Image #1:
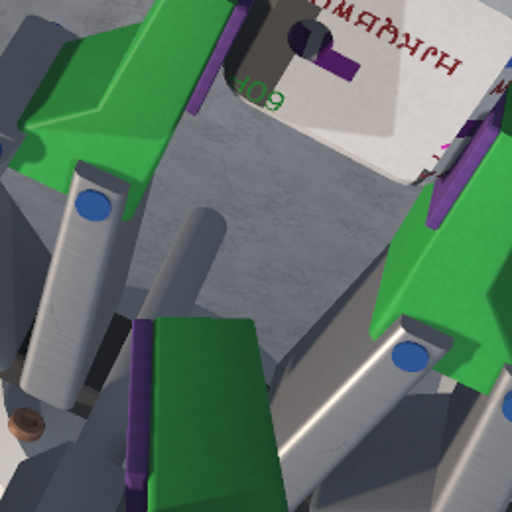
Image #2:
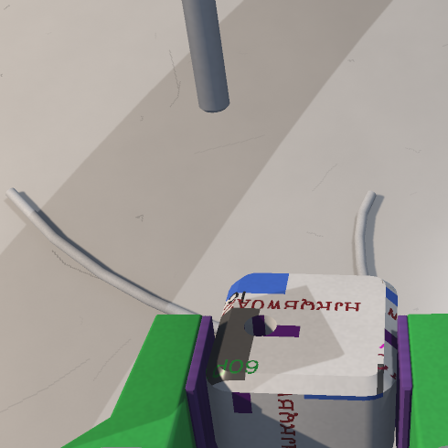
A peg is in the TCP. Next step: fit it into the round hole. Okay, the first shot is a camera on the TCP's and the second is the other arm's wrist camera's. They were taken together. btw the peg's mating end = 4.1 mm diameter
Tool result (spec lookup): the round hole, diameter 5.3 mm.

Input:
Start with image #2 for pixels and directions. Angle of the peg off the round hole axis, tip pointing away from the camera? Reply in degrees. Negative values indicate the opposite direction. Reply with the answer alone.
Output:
-2
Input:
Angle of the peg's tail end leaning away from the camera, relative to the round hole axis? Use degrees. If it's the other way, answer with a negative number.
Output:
+2
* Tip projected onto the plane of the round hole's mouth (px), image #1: x=282, y=30
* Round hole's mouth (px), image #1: x=310, y=39
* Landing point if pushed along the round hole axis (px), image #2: x=239, y=327
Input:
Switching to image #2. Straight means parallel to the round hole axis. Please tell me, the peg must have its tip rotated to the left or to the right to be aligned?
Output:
To the left.
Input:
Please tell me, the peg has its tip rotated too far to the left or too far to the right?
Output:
Too far to the right.
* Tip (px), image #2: x=214, y=107
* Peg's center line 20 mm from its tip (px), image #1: x=148, y=347
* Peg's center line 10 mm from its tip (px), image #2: x=203, y=34
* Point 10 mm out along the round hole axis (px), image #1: x=294, y=84
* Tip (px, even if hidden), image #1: x=207, y=222
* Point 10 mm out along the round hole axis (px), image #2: x=255, y=275
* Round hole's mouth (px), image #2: x=260, y=325
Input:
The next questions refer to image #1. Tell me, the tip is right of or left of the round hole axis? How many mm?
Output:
3.3 mm left
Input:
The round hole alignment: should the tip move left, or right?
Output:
Right
